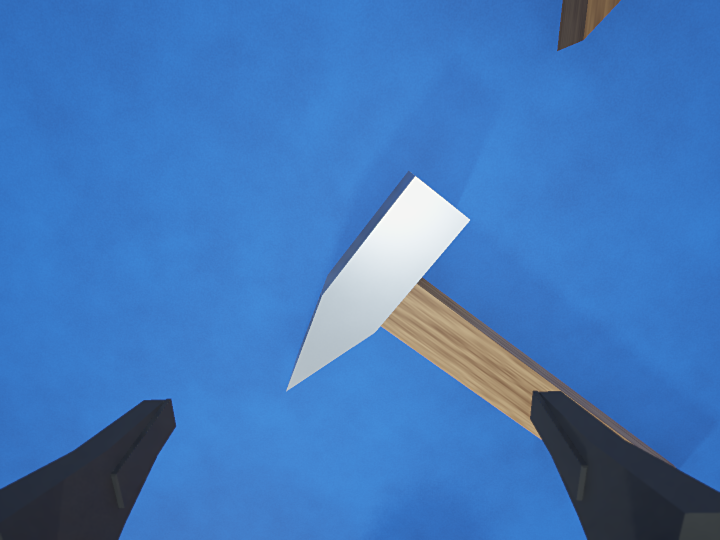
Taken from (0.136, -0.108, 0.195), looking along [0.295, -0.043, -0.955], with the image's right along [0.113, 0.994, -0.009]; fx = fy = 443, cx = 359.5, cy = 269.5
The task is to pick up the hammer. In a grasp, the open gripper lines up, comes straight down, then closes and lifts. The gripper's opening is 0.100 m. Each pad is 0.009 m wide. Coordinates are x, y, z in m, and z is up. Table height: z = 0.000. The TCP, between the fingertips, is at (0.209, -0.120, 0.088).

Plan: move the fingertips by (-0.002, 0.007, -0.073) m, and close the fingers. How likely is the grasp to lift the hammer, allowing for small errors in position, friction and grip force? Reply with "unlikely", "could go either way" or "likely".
could go either way

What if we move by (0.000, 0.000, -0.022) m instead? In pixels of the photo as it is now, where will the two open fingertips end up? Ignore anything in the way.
(202, 371) and (506, 364)

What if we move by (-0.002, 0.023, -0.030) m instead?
(273, 349) and (567, 342)

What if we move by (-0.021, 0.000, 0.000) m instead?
(155, 344) and (530, 335)

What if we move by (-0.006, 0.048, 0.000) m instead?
(340, 377) and (710, 369)
